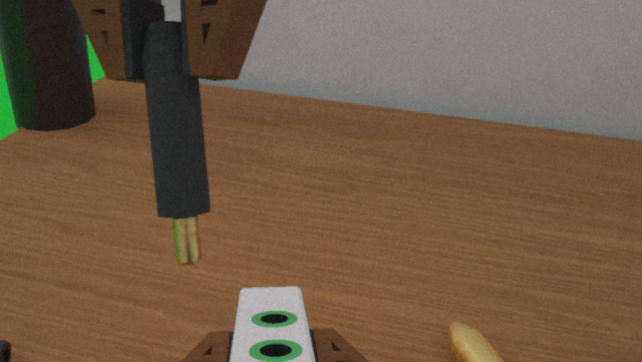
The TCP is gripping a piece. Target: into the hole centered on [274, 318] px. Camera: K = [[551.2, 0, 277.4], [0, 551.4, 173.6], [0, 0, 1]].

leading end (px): (189, 263)
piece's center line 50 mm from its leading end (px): (166, 29)
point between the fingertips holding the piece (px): (174, 79)
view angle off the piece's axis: 77 deg
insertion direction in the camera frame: [0.02, 0.99, 0.10]
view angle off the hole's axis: 70 deg
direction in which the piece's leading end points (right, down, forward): [0.08, 0.99, 0.08]
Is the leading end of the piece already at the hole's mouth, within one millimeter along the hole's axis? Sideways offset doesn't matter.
no
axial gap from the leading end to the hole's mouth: 11.4 mm
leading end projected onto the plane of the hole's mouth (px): (191, 314)
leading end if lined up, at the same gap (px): (273, 266)
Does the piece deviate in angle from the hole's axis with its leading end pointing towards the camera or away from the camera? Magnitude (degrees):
towards, 1 deg
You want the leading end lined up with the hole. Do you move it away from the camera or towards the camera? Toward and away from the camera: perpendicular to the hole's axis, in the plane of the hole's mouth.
towards
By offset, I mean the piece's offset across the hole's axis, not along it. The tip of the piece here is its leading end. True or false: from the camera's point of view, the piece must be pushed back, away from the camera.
False
